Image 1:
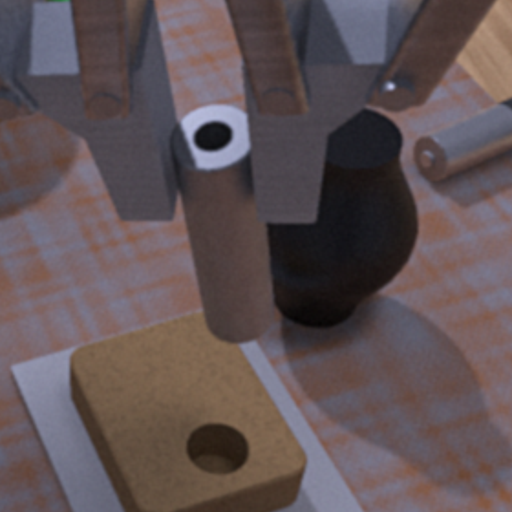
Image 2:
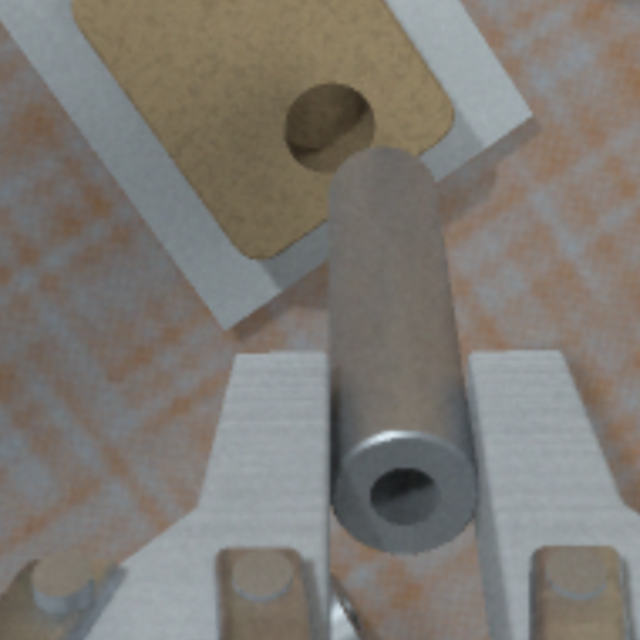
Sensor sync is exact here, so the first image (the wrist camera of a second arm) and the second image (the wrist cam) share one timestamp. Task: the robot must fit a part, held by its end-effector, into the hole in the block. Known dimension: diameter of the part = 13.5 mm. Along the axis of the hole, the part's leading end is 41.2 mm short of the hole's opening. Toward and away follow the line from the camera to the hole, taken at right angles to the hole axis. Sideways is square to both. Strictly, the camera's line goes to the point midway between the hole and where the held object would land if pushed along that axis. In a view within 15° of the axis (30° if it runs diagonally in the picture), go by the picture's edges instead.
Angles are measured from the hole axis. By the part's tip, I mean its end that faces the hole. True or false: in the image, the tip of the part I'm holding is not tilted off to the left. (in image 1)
True
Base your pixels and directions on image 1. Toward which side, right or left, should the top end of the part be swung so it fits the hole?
right
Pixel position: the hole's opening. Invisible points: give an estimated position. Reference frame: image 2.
(329, 128)
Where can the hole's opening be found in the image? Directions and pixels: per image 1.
(217, 448)
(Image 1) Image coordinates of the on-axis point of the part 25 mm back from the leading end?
(228, 239)
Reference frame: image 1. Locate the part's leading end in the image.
(239, 314)
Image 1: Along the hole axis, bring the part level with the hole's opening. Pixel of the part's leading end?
(219, 435)
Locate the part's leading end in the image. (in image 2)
(382, 195)
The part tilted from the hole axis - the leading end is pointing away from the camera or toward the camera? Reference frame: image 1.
away
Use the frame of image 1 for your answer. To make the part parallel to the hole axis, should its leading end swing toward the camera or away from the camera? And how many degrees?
toward, 11 degrees
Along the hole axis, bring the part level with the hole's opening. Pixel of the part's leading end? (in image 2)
(329, 105)
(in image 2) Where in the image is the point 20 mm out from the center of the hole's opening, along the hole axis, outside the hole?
(353, 169)
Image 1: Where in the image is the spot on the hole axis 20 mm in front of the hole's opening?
(226, 394)
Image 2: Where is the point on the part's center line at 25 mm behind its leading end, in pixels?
(391, 315)
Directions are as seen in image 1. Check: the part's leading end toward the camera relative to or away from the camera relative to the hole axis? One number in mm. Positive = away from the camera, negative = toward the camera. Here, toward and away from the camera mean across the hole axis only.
3.6
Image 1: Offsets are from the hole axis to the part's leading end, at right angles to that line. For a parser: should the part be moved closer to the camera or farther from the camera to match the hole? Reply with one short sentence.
It should be moved closer to the camera.
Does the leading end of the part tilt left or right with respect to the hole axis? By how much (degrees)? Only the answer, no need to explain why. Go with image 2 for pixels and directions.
right, 13 degrees
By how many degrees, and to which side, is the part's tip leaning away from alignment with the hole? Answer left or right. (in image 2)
13 degrees, right
